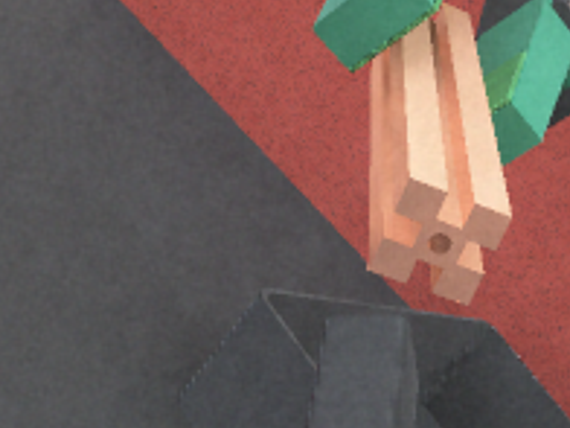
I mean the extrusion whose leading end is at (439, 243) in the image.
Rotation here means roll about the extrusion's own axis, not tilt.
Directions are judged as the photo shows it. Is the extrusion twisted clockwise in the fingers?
no
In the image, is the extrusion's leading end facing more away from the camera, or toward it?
toward
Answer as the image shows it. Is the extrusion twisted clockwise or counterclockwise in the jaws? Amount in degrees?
counterclockwise, 27 deg
